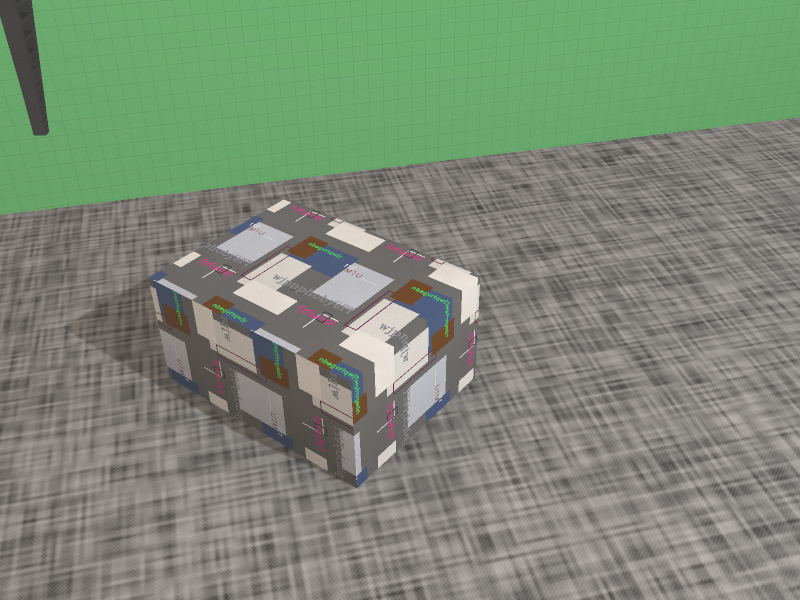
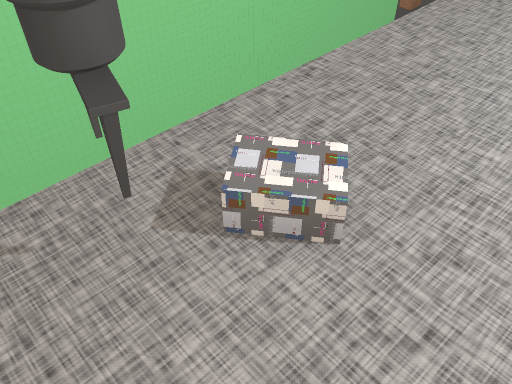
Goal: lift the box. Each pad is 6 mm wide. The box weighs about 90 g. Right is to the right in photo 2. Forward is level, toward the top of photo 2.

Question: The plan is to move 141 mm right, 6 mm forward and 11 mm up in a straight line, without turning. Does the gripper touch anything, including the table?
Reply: No
